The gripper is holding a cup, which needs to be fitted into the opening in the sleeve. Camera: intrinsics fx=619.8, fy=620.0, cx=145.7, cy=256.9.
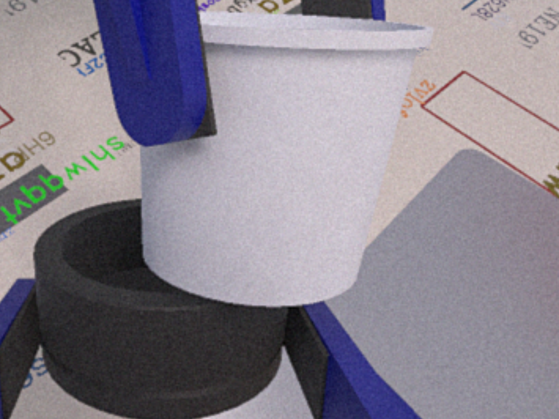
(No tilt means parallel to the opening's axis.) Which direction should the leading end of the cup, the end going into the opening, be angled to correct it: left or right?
right

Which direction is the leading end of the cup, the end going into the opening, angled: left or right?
left

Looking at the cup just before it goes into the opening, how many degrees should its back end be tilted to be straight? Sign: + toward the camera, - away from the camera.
+2°

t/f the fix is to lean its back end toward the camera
true

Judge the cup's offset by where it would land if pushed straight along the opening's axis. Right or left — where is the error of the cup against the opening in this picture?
Right

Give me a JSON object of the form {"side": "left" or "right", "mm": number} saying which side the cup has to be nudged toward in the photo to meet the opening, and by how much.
{"side": "left", "mm": 15.5}

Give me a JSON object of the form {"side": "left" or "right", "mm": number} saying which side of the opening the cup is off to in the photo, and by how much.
{"side": "right", "mm": 15.5}

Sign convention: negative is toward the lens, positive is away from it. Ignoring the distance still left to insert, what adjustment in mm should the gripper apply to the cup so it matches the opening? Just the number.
10.1

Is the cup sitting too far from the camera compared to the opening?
No

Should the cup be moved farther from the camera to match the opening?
Yes
